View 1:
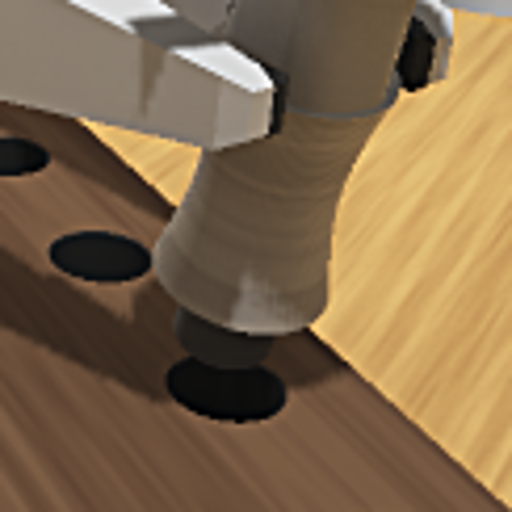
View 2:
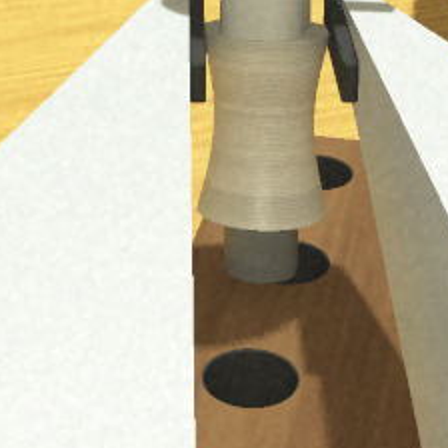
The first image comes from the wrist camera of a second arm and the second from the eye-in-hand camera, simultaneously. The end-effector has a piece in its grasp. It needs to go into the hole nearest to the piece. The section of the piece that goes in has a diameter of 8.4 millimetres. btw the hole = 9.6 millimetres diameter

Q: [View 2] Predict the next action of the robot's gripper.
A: Swing the piece's top 11 deg towards the camera, pivoting on its bottom. Shift the piece 3.1 mm right and 4.4 mm away from the camera. Then guide it straight in.
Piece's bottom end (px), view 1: (221, 337)
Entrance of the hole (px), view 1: (226, 386)
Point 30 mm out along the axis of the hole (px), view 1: (268, 50)
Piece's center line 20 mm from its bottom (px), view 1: (278, 147)
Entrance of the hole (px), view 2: (287, 261)
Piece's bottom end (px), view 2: (260, 270)
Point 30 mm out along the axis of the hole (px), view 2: (292, 21)
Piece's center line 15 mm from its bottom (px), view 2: (263, 140)
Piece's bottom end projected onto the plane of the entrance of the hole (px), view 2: (260, 280)
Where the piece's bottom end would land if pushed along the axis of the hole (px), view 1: (220, 351)
